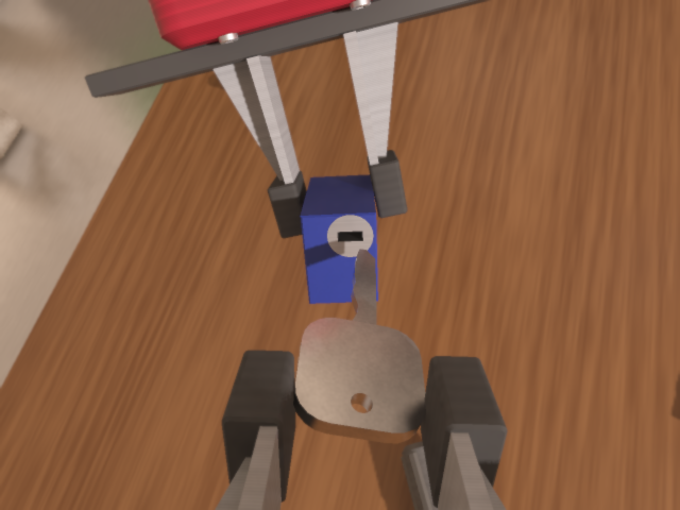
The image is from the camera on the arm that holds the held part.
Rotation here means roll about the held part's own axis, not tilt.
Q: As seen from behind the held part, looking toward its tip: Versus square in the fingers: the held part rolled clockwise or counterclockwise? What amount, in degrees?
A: 11° clockwise

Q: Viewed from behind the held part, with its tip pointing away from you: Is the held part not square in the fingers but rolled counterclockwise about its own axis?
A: No

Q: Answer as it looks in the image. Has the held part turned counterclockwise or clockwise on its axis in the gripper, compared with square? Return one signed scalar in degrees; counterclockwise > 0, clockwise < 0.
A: -11

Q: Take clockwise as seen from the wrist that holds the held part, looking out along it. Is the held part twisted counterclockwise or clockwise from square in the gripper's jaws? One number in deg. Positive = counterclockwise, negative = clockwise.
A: -11
